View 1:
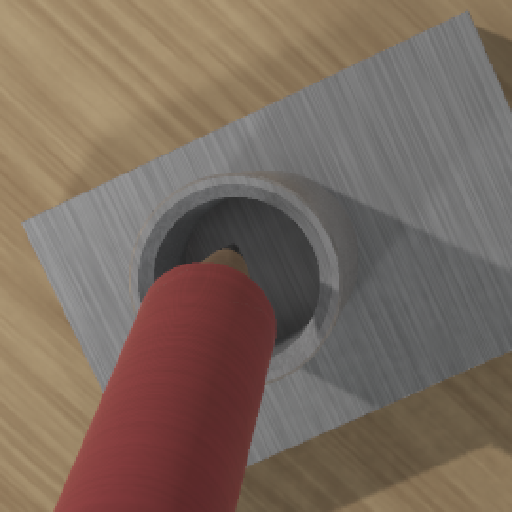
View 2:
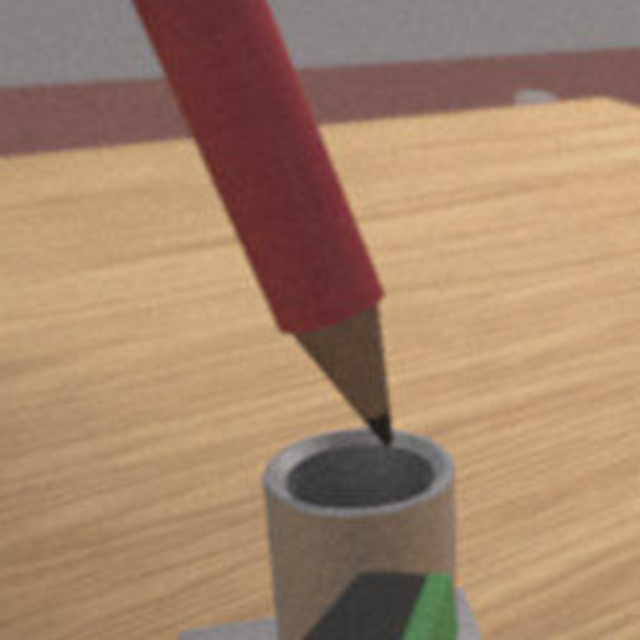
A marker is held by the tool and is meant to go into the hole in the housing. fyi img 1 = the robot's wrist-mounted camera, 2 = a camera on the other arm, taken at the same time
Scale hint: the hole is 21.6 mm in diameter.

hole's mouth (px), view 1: (234,282)
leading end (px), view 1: (232,249)
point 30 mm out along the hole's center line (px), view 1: (199,305)
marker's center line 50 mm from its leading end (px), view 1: (163,460)
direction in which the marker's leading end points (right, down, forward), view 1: [0.07, -0.50, 0.86]
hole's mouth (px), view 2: (360,467)
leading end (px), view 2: (388,443)
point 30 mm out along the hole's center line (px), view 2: (350,275)
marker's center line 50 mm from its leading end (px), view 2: (246,108)
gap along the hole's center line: 5 mm
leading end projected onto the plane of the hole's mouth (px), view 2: (390,471)
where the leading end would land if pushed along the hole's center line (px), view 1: (237,247)

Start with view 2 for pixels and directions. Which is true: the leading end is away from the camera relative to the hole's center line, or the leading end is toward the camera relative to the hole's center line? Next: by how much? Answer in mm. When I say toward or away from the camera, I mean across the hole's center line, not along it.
toward, 2 mm

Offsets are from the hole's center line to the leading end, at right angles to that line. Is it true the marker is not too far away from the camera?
Yes

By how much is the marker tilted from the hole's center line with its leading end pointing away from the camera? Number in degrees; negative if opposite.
-7

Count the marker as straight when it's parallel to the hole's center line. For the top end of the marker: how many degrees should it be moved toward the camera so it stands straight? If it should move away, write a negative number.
+7°

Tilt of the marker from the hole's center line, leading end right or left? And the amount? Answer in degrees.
right, 19 degrees

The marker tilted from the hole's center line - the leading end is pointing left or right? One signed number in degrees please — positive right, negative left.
+19
